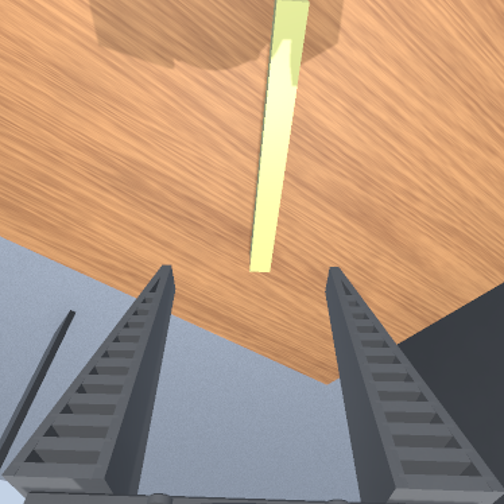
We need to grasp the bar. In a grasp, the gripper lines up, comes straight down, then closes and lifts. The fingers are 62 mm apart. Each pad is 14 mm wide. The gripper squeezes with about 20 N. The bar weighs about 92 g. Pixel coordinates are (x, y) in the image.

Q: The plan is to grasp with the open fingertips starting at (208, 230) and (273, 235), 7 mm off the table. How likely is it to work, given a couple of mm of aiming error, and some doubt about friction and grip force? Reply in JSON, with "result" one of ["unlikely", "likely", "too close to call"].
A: {"result": "too close to call"}
